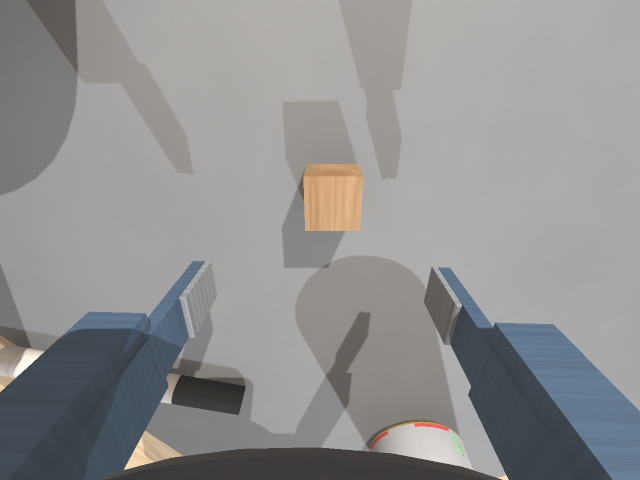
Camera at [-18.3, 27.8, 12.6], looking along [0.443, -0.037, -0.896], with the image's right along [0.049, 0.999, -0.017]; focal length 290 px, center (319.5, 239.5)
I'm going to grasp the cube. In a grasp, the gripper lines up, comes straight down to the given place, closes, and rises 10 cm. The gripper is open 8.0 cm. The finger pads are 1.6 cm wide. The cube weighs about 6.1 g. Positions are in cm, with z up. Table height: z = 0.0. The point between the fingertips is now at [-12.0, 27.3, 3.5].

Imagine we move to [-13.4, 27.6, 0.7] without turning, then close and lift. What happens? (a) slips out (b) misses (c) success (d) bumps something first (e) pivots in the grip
c
